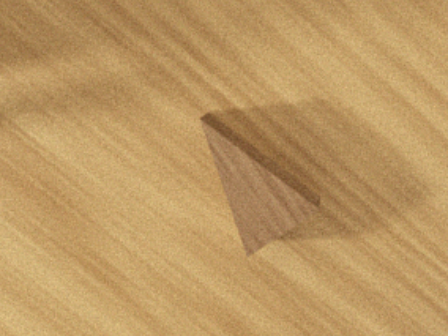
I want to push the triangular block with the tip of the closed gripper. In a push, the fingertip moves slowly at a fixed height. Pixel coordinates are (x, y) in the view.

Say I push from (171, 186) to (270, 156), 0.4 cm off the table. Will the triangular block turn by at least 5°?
Yes
